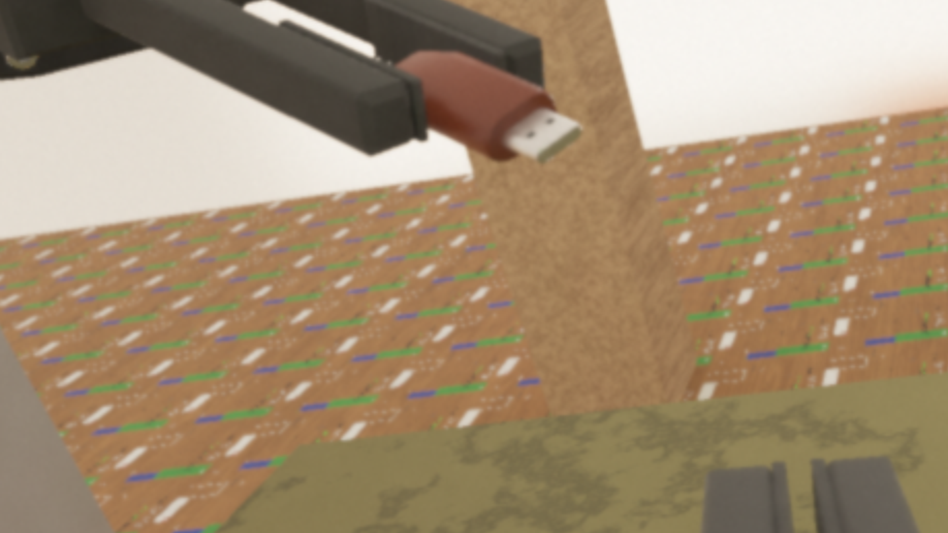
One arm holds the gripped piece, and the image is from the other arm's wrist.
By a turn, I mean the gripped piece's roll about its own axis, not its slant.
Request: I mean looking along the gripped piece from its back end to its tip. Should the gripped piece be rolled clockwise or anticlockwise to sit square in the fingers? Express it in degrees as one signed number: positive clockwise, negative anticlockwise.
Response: -14
